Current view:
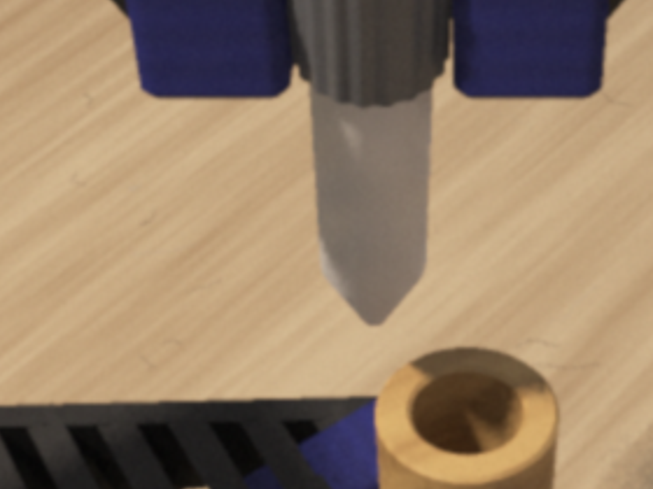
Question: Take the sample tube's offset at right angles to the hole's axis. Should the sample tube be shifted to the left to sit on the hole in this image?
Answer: No
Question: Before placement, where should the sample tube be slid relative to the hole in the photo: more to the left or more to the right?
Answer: It should be slid more to the right.
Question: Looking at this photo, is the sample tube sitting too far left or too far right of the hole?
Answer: It's sitting too far left.
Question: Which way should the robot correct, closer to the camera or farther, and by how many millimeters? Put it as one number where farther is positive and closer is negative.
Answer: -5 mm
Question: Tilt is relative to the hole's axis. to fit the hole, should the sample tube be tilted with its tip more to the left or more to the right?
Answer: right
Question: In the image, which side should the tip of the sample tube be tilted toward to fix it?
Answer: Right
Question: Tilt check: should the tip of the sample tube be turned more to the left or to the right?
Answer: right
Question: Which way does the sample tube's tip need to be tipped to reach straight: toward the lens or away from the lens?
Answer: Toward the lens, by 9.5°.
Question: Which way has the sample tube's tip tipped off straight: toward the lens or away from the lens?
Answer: Away from the lens, by 9.5°.
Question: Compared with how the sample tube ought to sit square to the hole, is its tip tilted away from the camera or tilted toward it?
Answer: Away from the camera
